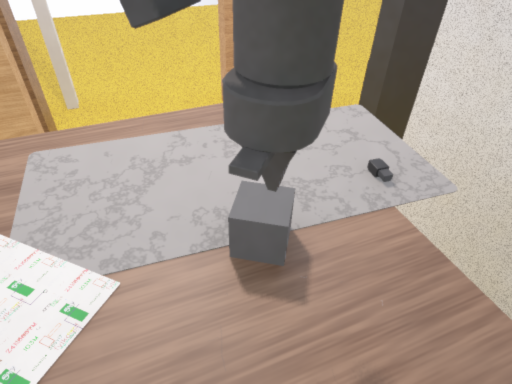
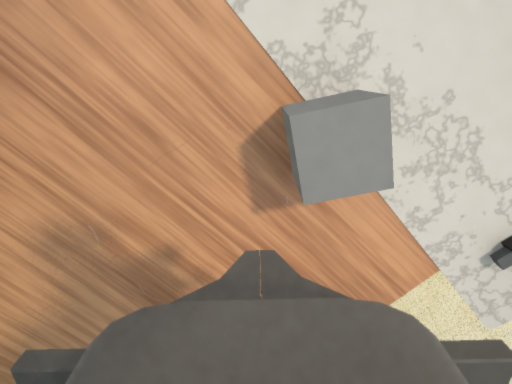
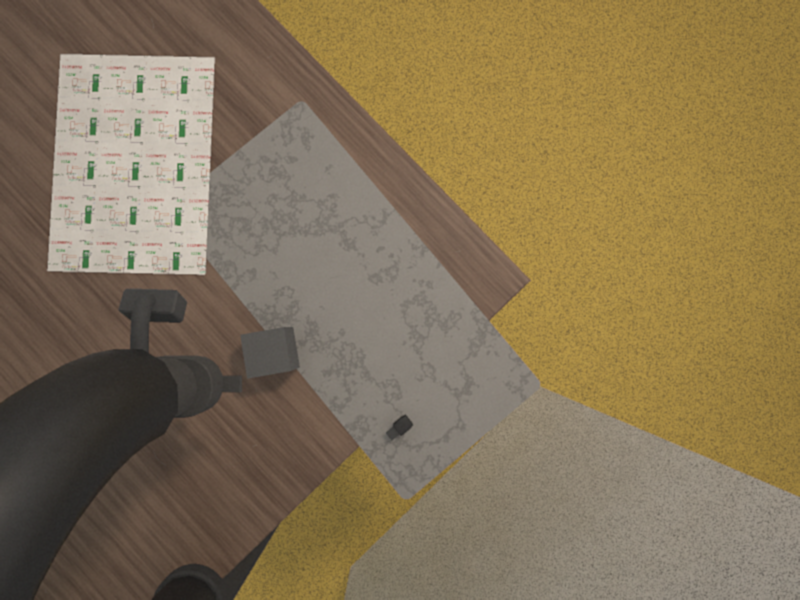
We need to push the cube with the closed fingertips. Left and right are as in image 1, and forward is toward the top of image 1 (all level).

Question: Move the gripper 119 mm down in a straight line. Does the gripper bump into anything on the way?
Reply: Yes.
